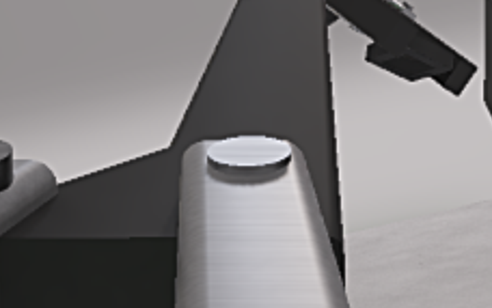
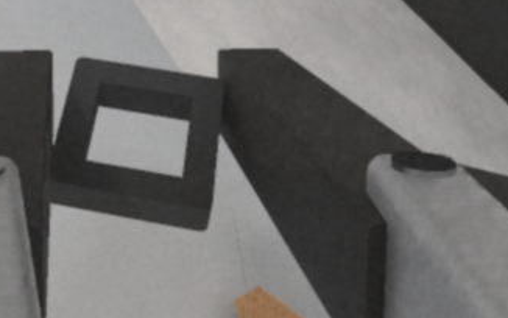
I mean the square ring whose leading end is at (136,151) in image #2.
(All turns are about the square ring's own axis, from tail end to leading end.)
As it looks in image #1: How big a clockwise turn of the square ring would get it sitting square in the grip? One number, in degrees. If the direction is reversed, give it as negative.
12

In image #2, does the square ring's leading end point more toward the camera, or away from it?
Away
